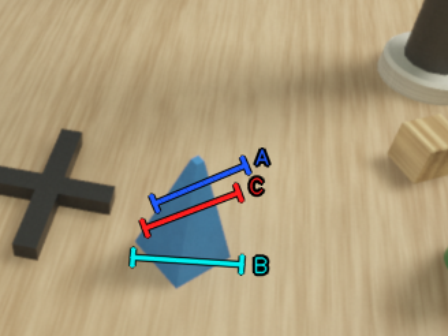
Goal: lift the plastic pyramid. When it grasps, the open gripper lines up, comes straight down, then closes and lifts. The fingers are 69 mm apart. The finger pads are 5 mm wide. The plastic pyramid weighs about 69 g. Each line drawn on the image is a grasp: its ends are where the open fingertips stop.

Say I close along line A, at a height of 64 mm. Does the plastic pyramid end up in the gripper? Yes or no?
Yes
